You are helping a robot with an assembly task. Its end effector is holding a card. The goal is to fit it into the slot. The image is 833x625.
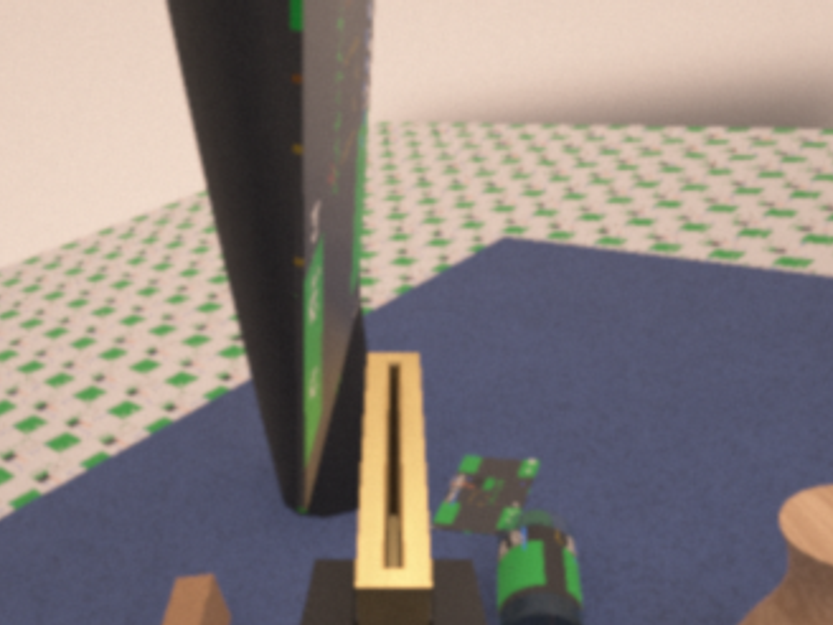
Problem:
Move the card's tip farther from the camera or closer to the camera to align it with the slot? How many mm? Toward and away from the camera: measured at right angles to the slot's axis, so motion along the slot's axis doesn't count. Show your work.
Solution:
Leading end at (333, 389), slot at (393, 446)
Gap along the axis ≈ 8.3 mm
Pushed straight in, it lands at (336, 438)
Its miss has a component of 9.0 px farther from the camera
Scale that way ≈ 3.56 px/mm
Offset = 9.0 / 3.56 = 2.5 mm
Final answer: 2.5 mm closer
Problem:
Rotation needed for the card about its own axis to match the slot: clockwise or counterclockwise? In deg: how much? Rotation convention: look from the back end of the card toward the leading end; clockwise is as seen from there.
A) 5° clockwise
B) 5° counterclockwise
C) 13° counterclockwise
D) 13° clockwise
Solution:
B
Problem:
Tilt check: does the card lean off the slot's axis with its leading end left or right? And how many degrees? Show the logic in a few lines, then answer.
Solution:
Leading end at (333, 389)
30 mm back along its center line: (340, 162)
If it were straight, that would be at (319, 154)
The difference has a component of 21.3 px right
At about 8.61 px/mm, that's 21.3 / 8.61 = 2.5 mm
Its back end leans asin(2.5 / 30) = 5° that way, so its leading end points left
Final answer: 5° left
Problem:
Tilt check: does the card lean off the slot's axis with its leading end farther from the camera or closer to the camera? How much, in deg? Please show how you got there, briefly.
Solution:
If it were straight, the card would be seen about 62° from end-on
It's seen about 57° from end-on
Its back end leans 62 - 57 = 5° closer to the camera, so its leading end points farther from the camera
Final answer: 5° farther
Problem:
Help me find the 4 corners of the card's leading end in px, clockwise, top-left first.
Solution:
(352, 304), (357, 304), (307, 505), (300, 504)
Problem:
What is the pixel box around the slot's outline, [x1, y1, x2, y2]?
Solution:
[386, 363, 401, 563]
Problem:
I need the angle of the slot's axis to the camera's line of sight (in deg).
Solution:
58
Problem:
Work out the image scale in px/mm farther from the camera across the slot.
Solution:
3.6
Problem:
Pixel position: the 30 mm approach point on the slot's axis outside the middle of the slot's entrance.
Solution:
(393, 236)
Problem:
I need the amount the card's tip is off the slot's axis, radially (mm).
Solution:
9.0
